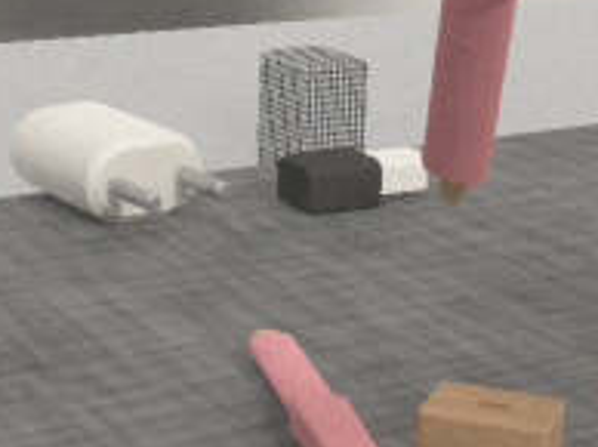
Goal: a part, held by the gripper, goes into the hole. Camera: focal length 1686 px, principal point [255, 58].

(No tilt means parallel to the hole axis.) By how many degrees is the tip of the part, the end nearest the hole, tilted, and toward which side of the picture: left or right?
3° to the left
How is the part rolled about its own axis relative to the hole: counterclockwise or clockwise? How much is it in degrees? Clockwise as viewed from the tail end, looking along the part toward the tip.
Hard to tell from this view: somewhere between 21° clockwise and 21° counterclockwise. I'd look again from closer, or from another side.
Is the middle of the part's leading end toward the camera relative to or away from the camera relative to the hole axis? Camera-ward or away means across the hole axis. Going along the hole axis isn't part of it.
Away
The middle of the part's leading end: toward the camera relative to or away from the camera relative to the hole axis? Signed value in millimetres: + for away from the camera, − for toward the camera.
4.4
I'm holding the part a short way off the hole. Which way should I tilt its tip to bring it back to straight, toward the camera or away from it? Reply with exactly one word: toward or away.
toward
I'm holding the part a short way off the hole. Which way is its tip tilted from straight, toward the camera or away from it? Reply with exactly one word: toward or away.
away
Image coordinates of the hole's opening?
[492, 404]
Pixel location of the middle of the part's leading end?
[450, 201]
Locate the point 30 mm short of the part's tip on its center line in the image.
[474, 30]
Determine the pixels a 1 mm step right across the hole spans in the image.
7.6
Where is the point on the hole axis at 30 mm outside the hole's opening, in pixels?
[508, 181]
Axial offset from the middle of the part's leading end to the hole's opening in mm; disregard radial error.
26.0 mm
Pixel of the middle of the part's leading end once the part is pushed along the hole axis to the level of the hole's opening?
[436, 389]
